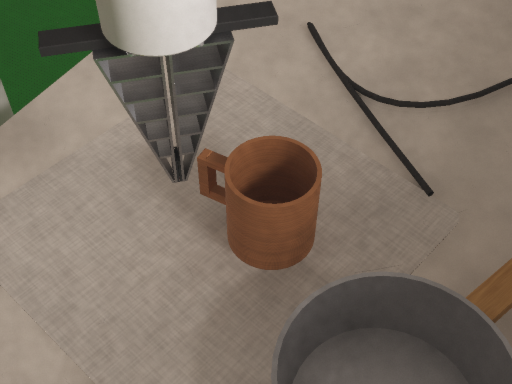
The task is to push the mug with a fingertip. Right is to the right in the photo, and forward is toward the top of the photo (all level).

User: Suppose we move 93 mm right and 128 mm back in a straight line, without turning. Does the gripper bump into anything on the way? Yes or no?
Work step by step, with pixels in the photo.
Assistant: Path of the gripper's tip: [178, 174] to [335, 353]
Height above the table: 112 mm to 112 mm
Nothing is in the way.
Answer: No
